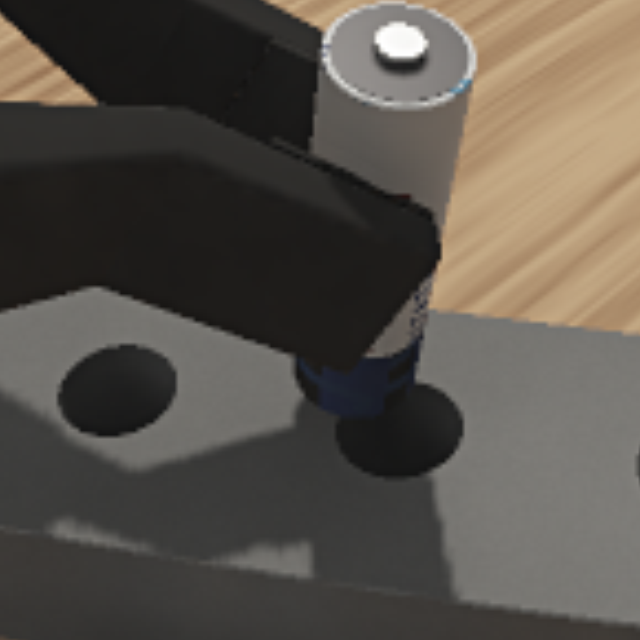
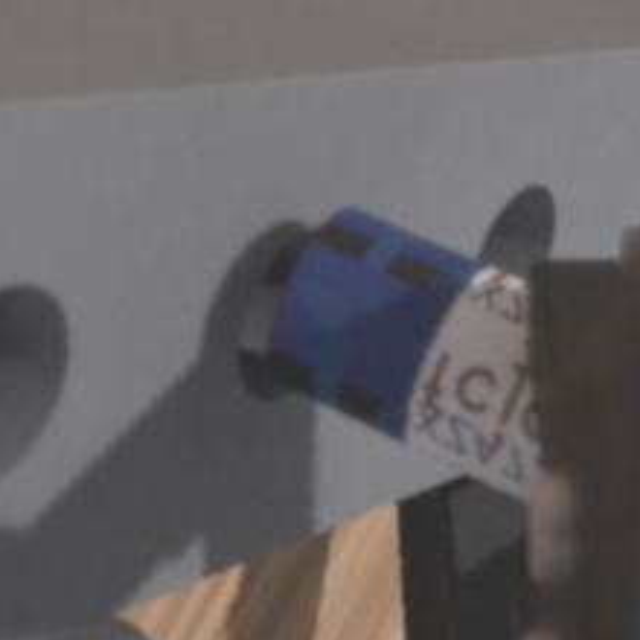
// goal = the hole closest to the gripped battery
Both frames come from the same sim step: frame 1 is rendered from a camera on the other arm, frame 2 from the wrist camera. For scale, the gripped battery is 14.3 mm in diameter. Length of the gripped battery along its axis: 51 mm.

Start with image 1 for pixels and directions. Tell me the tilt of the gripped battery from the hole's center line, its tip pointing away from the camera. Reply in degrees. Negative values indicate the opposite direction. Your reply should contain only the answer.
8
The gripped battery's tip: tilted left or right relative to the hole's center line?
left
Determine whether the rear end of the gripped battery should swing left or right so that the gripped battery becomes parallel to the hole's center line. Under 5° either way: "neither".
left
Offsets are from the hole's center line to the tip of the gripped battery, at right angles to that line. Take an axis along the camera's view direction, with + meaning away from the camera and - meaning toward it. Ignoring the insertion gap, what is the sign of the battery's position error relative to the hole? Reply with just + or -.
+
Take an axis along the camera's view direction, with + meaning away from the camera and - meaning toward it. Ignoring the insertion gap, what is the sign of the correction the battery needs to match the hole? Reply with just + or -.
-
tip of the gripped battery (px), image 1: x=354, y=368
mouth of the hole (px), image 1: x=399, y=428
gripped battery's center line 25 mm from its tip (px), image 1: x=373, y=228
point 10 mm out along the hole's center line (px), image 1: x=393, y=369
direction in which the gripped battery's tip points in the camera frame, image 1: [-0.19, 0.59, 0.78]
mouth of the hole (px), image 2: x=297, y=314
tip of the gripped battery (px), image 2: x=311, y=292
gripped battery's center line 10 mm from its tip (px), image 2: x=429, y=347
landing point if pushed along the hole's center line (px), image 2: x=264, y=272
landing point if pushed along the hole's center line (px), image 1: x=357, y=393
